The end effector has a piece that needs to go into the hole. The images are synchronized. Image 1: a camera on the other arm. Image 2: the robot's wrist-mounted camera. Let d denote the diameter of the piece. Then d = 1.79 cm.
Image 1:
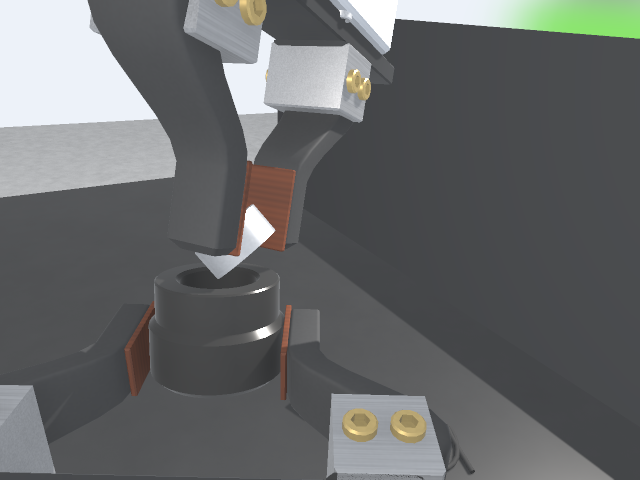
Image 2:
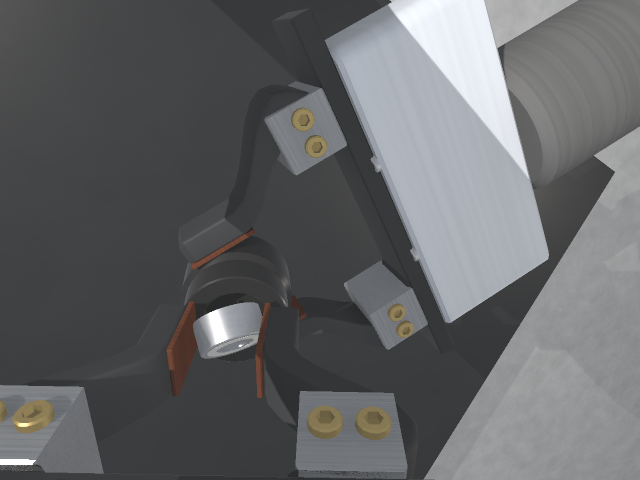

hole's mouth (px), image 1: (218, 276)
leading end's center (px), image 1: (246, 254)
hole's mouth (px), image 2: (236, 321)
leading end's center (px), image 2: (226, 316)
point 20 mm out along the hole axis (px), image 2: (234, 372)
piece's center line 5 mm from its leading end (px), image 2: (231, 334)
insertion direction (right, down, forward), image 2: [-0.13, -0.47, 0.87]
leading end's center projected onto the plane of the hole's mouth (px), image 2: (227, 302)
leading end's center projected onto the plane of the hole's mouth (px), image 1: (246, 278)

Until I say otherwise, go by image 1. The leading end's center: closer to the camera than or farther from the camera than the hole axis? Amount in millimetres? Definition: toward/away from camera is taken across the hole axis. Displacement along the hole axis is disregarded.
closer, 2.1 mm

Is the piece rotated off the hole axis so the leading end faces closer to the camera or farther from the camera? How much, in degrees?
closer, 11 degrees

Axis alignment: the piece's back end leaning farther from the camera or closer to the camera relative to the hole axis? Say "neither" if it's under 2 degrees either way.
farther

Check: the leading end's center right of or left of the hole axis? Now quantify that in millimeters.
right, 6.7 mm

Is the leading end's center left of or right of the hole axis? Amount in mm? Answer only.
right, 6.7 mm

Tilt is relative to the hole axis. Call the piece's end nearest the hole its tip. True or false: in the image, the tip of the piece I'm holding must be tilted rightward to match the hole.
False

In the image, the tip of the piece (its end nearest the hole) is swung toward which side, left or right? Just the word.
right

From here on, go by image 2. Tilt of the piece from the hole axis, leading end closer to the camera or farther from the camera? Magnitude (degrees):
closer, 38 degrees

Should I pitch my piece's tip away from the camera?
Yes.

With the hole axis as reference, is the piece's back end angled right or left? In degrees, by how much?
right, 19 degrees

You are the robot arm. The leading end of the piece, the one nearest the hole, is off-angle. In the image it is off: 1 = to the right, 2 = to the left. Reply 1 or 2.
2
